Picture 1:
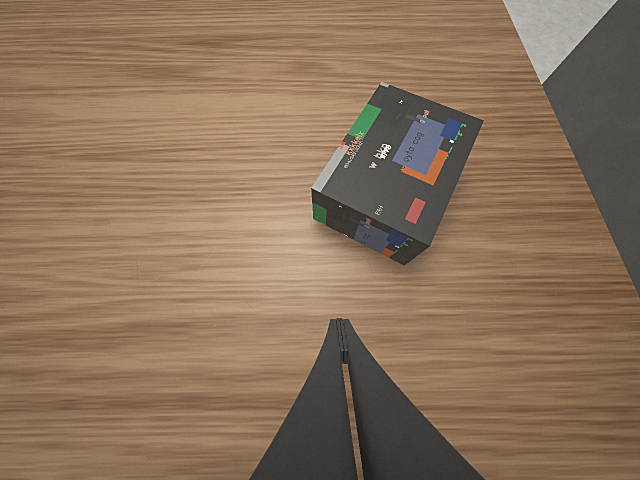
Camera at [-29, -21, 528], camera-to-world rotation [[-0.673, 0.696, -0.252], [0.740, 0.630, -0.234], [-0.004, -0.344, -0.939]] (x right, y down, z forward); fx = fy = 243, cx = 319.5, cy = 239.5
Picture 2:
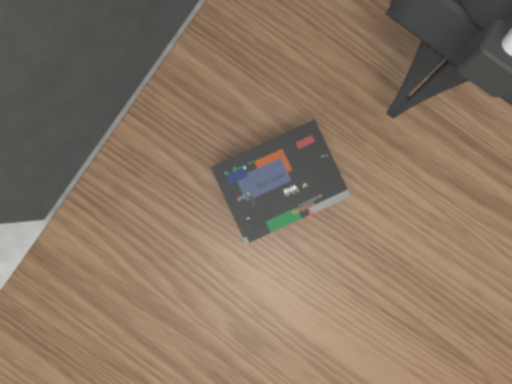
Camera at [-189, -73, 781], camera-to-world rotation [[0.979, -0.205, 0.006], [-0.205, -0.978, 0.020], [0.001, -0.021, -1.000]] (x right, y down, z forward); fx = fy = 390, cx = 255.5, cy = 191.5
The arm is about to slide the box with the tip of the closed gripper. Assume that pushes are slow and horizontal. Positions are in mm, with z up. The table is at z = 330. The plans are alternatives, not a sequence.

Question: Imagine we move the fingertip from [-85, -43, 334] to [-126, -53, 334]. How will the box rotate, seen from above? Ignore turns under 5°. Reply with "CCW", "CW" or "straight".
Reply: straight

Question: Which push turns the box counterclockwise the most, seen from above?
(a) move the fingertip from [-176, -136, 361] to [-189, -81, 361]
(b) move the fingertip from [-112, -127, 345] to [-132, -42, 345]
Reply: (b)

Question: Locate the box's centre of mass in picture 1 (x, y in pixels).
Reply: [392, 173]
